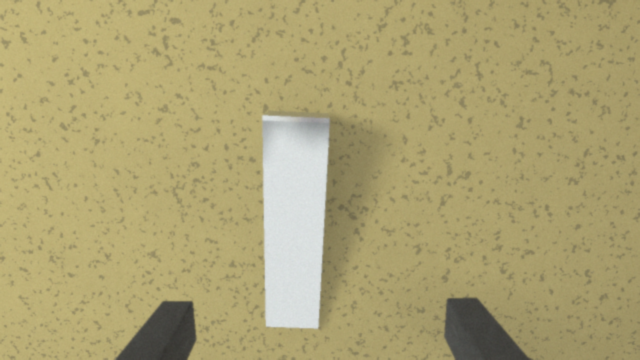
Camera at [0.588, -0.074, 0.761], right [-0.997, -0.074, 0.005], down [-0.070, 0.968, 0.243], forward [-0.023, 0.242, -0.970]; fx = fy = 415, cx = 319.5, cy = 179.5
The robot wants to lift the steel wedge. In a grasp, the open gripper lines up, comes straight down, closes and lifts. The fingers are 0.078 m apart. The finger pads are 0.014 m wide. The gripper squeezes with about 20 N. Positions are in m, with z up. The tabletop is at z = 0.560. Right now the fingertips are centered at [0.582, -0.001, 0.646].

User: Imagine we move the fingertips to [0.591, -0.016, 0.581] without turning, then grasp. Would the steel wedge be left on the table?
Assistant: Yes

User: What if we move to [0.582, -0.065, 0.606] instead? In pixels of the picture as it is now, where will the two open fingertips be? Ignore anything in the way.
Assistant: [226, 102] and [438, 100]

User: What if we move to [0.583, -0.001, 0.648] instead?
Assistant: [188, 325] and [443, 322]

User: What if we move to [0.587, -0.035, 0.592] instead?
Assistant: [220, 172] and [408, 170]

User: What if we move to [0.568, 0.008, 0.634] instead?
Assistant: [244, 327] and [471, 325]

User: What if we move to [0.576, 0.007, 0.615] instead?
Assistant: [234, 293] and [435, 290]
